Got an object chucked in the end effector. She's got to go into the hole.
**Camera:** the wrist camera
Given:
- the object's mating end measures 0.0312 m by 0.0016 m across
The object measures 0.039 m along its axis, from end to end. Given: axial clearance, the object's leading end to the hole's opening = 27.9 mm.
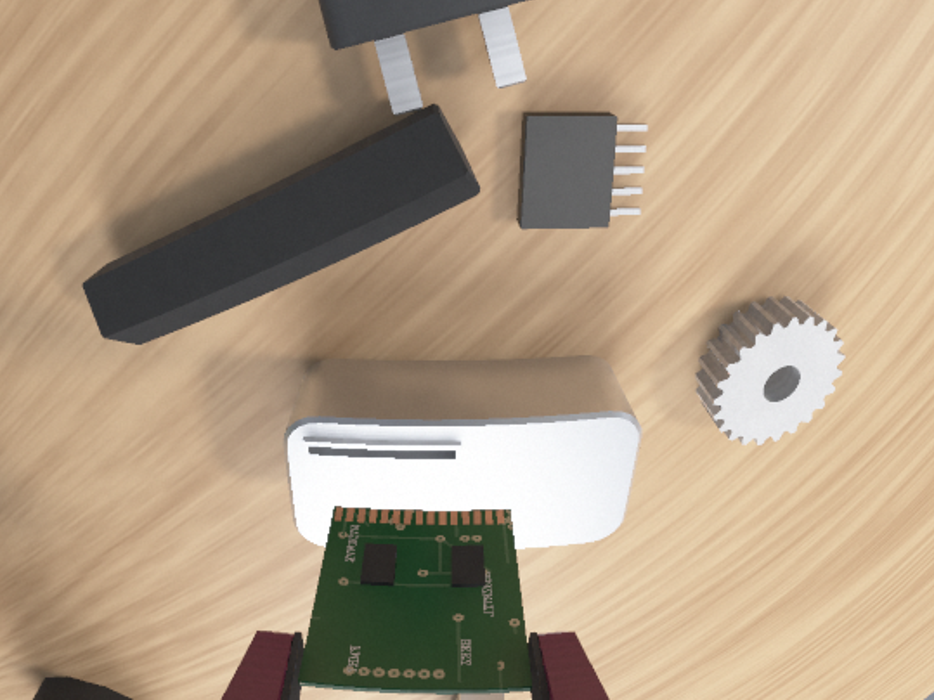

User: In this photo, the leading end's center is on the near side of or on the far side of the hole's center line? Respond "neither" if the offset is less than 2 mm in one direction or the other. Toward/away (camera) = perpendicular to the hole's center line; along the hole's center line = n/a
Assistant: Near side
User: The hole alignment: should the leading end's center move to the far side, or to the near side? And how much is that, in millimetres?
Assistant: 9 mm to the far side
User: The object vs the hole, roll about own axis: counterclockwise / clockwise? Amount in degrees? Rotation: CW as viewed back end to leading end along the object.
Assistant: 0°
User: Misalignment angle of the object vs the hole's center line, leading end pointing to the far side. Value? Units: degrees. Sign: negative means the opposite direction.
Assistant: -2
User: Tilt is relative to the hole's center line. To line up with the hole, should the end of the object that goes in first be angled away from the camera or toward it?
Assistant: away
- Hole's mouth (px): [381, 454]
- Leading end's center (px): [422, 511]
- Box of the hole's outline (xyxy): [308, 445, 455, 459]
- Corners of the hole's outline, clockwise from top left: [308, 445], [455, 450], [455, 459], [308, 454]
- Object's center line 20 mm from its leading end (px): [418, 595]
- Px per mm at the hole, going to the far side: 3.3
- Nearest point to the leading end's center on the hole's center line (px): [372, 541]
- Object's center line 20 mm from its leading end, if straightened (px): [420, 593]
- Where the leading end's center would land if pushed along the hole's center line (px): [423, 425]
